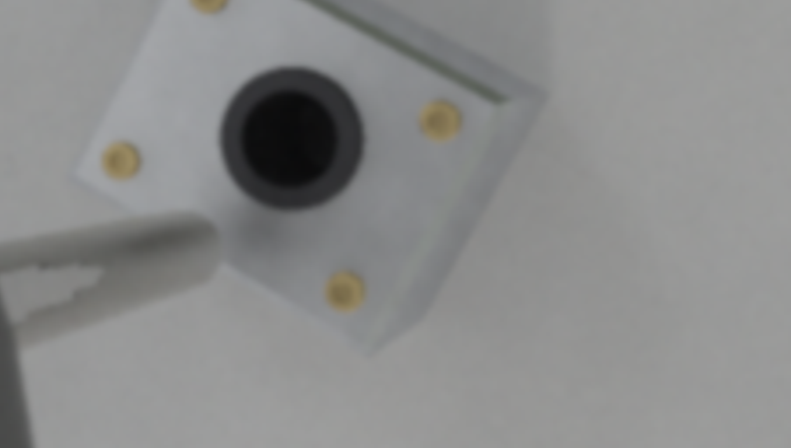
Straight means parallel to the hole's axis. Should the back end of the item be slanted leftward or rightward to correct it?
It should be slanted leftward.
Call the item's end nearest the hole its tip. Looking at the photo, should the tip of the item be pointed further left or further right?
It should be pointed further right.
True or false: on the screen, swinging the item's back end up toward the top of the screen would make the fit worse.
True
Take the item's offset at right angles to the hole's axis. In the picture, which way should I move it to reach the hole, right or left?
right
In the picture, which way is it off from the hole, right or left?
left
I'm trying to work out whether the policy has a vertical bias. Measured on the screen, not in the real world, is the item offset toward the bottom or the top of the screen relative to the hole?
Bottom
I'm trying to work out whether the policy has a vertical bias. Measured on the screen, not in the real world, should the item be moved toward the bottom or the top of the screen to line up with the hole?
Top
